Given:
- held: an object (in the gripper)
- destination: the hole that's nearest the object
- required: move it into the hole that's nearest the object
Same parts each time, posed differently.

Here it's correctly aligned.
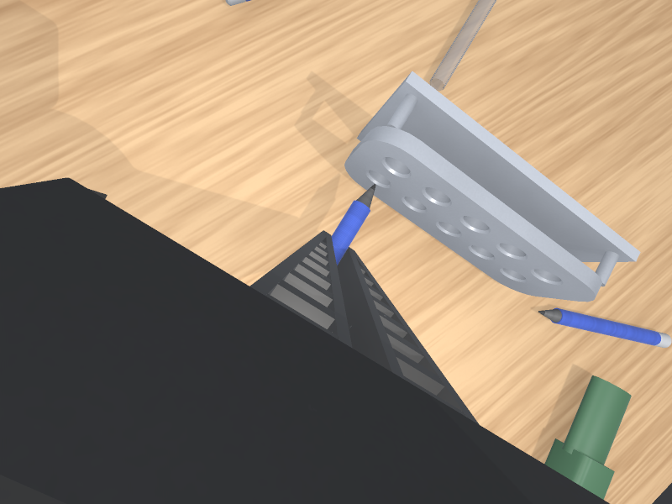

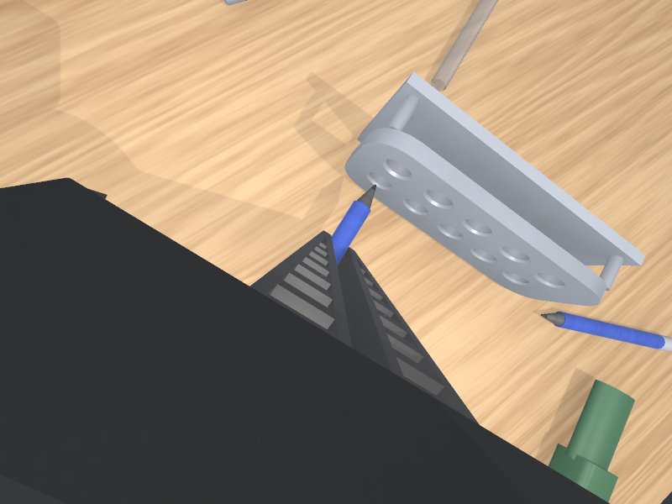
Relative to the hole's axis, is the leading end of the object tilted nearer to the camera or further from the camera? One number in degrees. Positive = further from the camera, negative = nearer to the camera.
0

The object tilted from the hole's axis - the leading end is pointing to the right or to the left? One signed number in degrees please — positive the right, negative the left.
0

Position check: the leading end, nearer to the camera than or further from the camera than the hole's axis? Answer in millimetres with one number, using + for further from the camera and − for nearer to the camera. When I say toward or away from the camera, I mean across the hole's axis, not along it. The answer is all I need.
+2.2

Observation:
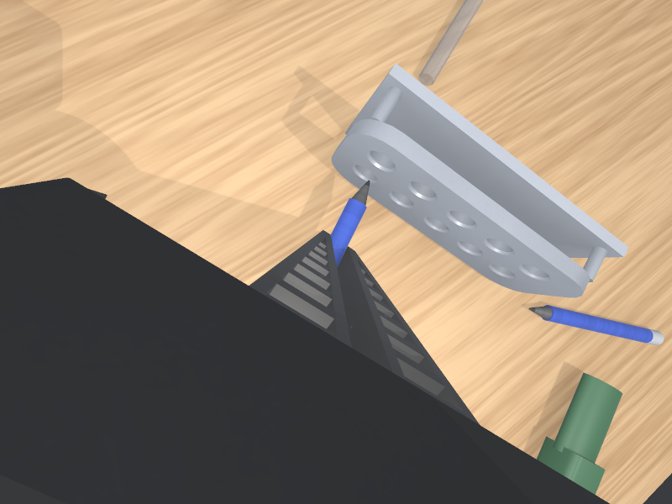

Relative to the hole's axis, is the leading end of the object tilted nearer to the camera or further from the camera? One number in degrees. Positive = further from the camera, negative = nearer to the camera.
-1

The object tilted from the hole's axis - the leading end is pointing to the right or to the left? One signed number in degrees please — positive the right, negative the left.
-5

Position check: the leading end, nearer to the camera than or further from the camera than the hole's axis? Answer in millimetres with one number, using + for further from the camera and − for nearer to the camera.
+0.5
